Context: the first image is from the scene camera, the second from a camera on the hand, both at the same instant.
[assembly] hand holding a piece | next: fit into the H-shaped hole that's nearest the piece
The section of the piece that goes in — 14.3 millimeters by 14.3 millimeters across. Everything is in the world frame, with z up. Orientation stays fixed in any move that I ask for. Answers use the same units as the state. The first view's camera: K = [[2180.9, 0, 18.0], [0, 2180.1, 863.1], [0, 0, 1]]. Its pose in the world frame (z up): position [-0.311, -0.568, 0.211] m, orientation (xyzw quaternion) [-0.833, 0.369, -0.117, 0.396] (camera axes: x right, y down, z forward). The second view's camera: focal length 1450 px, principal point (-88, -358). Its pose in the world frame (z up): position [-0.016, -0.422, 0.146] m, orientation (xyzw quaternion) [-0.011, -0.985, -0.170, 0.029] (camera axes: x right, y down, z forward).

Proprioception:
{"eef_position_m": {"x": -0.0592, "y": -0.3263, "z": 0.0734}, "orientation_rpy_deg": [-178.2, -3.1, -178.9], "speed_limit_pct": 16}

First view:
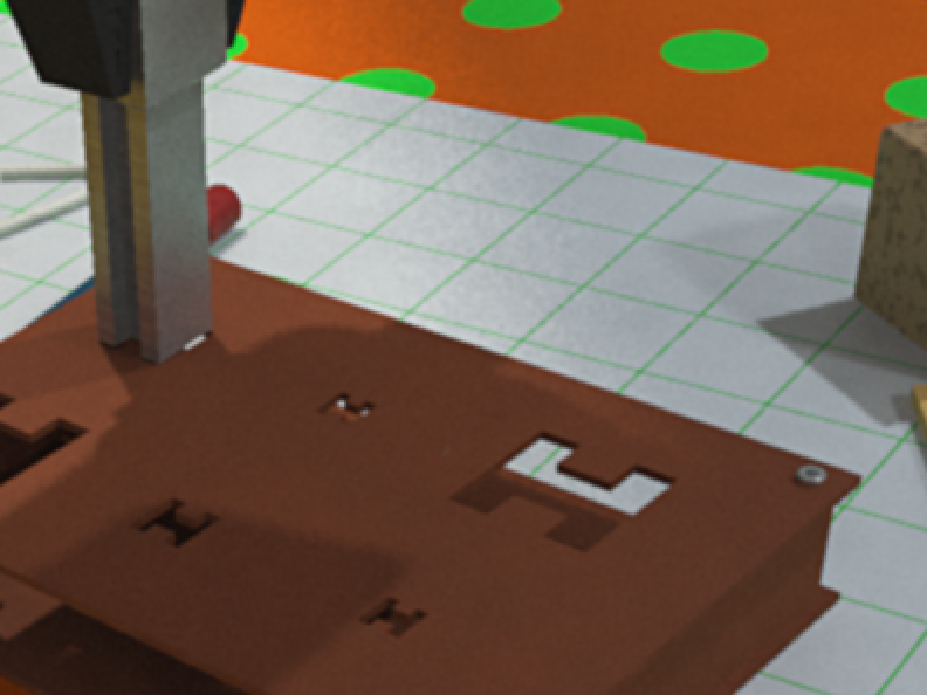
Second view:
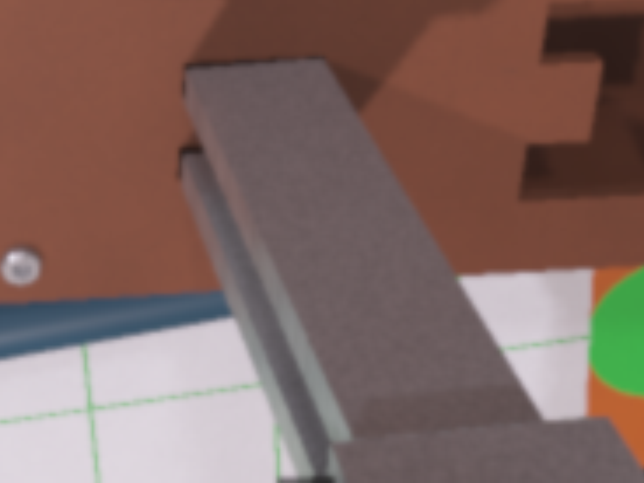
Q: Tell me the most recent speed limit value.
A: 16%

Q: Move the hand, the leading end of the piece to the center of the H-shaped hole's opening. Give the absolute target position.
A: {"x": -0.0592, "y": -0.3264, "z": 0.0729}
